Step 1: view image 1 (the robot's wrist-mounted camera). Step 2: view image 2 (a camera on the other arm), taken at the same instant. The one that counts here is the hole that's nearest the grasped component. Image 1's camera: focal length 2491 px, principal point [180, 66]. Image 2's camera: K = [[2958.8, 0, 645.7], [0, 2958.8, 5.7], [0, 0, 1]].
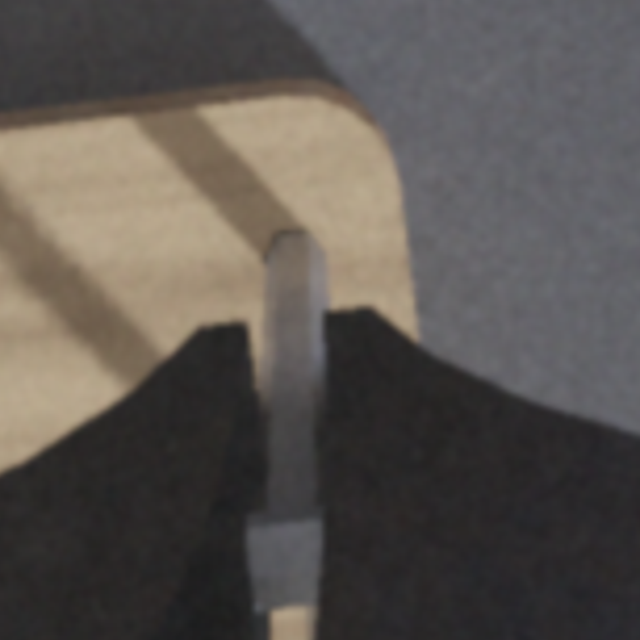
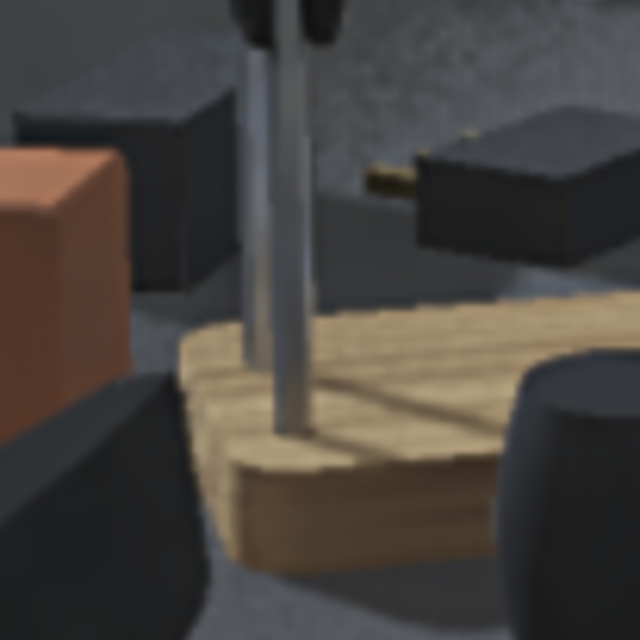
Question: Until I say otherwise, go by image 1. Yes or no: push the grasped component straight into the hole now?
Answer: Yes. It's lined up and straight, so guide it straight in.

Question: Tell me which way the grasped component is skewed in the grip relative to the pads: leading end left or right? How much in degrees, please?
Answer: 0.0 degrees
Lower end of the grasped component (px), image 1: [296, 258]
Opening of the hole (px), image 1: [294, 257]
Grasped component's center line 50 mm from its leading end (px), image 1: [296, 451]
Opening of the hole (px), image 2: [296, 431]
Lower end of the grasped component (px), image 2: [294, 430]
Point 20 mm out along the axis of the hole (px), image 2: [291, 240]
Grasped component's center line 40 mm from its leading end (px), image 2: [285, 42]
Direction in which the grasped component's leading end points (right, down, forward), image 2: [0.00, 0.98, 0.19]
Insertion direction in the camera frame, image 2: [0.00, 0.98, 0.19]
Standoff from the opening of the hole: 0.2 mm
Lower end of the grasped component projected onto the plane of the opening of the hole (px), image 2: [294, 432]
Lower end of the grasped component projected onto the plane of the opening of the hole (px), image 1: [296, 257]
